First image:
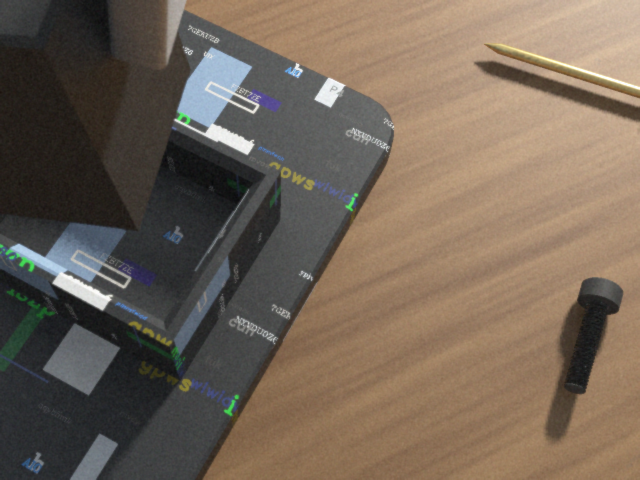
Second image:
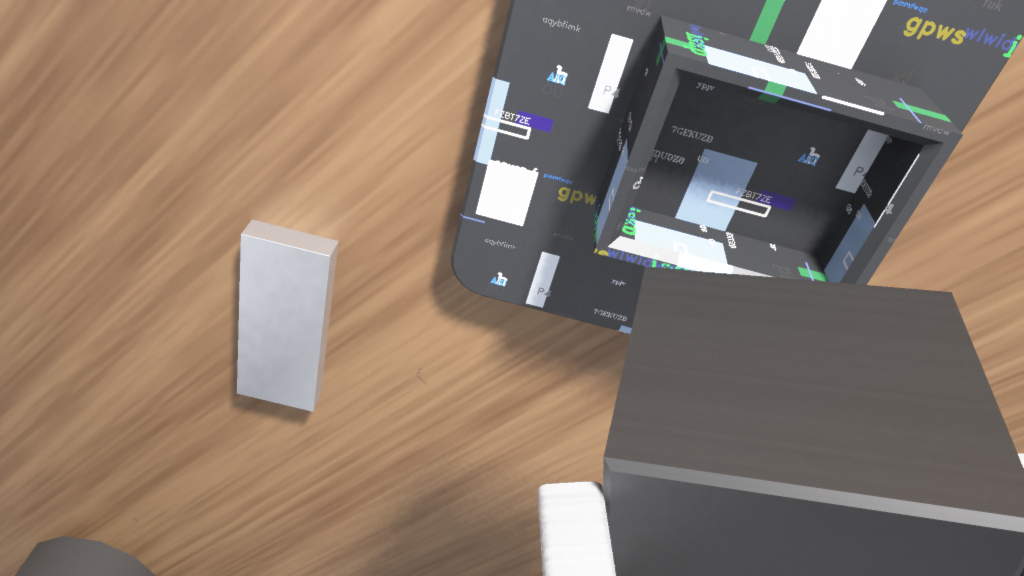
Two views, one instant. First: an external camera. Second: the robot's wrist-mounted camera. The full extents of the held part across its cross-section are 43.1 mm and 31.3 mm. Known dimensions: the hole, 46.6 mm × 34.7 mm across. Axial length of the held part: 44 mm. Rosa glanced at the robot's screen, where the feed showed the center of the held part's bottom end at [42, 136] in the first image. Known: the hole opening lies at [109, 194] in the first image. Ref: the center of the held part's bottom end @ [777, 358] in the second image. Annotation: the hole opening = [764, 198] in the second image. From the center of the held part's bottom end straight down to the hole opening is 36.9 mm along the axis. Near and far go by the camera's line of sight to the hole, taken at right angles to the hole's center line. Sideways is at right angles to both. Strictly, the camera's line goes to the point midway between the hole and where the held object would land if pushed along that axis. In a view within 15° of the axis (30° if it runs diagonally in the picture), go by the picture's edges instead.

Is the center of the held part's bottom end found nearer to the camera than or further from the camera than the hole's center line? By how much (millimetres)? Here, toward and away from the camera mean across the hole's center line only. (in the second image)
further, 7.5 mm
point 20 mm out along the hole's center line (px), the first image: [93, 144]
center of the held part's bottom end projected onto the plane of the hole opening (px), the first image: [82, 231]
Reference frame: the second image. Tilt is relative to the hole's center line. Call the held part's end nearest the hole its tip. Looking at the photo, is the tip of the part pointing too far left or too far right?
It's pointing too far right.
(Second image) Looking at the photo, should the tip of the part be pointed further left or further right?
It should be pointed further left.
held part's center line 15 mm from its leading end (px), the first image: [8, 78]
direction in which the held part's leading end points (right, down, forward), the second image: [0.25, -0.52, 0.81]
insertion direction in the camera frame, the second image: [0.10, -0.57, 0.81]
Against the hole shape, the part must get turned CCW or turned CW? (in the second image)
CW
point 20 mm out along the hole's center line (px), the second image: [784, 254]
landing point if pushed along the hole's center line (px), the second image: [744, 239]
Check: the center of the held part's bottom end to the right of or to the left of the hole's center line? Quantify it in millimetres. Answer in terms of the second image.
left, 5.9 mm
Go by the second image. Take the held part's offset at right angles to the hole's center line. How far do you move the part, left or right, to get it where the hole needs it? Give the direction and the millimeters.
5.9 mm right
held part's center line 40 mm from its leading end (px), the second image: [787, 561]
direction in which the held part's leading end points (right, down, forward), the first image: [0.10, 0.48, 0.87]
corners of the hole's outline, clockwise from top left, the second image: [682, 81], [927, 149], [835, 298], [620, 241]
